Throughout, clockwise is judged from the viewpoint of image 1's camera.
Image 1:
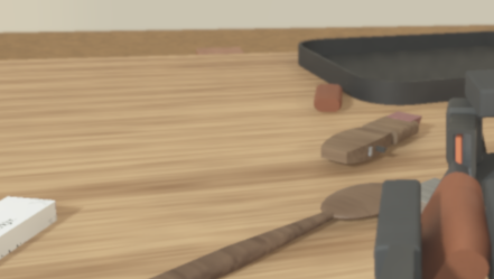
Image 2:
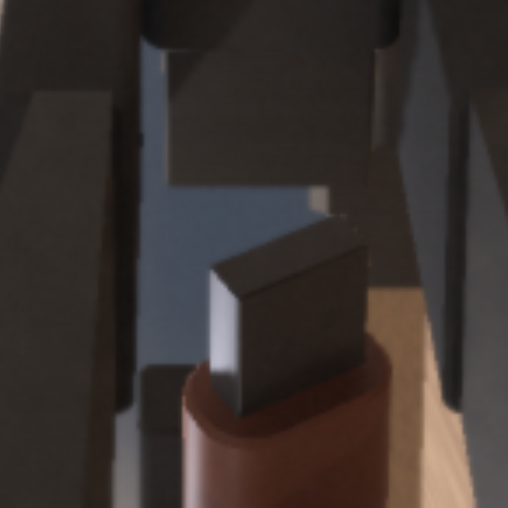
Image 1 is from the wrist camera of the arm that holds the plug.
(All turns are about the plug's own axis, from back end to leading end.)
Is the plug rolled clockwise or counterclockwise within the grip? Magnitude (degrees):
Clockwise, 30°
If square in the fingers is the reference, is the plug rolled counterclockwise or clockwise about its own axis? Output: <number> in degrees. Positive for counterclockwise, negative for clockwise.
-30
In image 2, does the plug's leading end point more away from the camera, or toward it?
Toward
